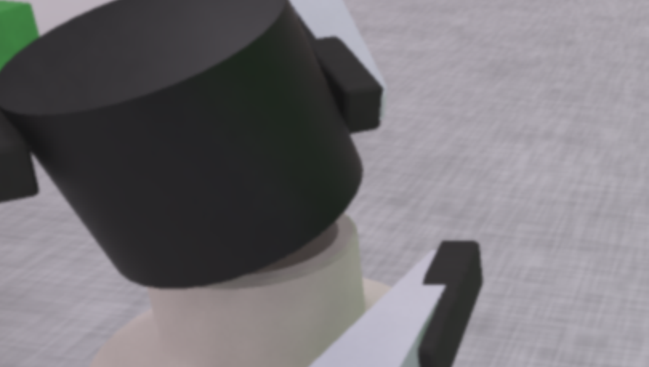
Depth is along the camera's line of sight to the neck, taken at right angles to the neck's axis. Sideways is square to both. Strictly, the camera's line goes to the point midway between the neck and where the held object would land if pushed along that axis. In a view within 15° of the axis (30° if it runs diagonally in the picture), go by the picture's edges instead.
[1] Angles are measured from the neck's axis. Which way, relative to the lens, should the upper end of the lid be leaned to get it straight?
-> Away from the lens
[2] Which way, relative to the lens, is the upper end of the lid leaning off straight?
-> Toward the lens
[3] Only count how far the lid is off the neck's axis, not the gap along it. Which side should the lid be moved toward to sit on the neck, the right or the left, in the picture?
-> right
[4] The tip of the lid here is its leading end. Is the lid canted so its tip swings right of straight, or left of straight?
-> Right
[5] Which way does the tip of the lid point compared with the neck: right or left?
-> Right
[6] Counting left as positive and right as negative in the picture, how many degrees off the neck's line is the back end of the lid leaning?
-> 17°
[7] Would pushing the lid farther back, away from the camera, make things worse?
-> No
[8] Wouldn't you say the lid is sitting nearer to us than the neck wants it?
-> Yes
